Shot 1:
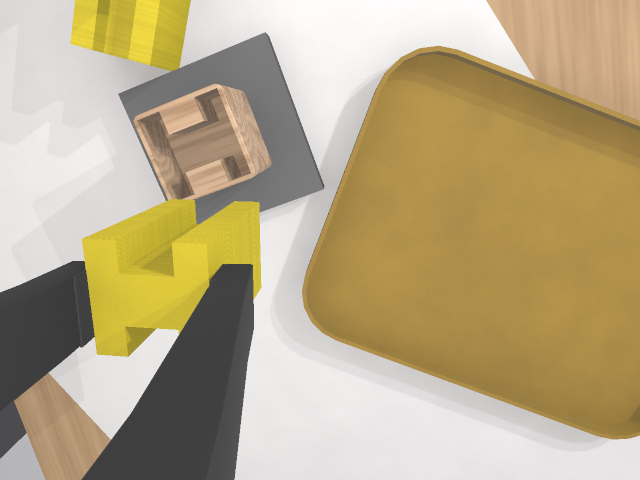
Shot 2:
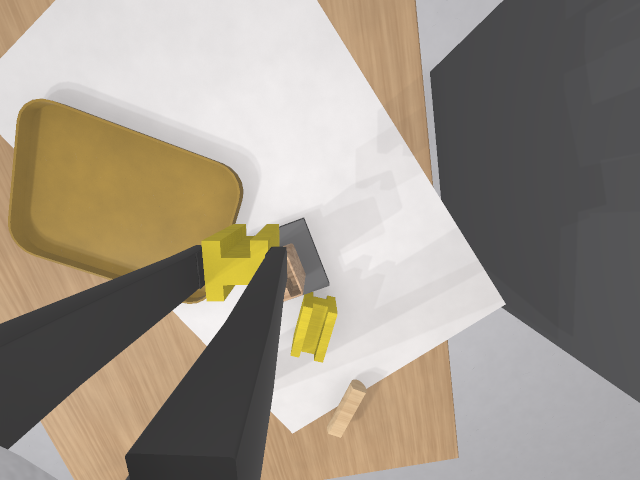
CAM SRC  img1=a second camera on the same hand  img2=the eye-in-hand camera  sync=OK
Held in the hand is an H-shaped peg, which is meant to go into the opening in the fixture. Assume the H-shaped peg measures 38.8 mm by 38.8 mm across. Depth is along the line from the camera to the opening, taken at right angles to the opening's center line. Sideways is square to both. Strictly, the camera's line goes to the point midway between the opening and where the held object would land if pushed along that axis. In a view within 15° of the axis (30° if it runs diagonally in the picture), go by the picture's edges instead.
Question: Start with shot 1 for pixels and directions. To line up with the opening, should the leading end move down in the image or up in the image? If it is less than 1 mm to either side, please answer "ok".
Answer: up
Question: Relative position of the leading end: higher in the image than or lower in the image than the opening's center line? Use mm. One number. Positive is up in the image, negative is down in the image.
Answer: -42
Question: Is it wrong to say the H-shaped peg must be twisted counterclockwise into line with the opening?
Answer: No
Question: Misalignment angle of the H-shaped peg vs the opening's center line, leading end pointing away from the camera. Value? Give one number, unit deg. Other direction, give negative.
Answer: -3
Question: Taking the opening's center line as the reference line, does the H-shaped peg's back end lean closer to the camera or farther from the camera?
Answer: farther
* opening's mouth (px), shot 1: (194, 147)
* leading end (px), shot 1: (216, 244)
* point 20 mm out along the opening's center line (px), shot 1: (178, 149)
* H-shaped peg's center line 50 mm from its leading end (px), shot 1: (169, 285)
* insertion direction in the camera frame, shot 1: [0.06, -0.25, 0.97]
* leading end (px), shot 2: (257, 245)
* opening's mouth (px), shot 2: (275, 282)
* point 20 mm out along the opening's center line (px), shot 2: (271, 292)
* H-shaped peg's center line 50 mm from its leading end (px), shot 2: (242, 264)
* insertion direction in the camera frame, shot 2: [-0.01, -0.22, 0.98]
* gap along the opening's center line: 14 mm
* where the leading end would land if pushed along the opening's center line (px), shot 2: (260, 242)
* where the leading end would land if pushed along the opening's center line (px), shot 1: (224, 236)
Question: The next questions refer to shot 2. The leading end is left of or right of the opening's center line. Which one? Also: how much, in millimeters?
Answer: left, 32 mm
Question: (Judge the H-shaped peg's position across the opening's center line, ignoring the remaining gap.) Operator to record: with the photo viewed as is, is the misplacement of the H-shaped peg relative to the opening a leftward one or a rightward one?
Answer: Leftward
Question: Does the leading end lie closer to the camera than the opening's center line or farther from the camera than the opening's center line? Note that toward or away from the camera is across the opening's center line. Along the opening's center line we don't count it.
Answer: closer
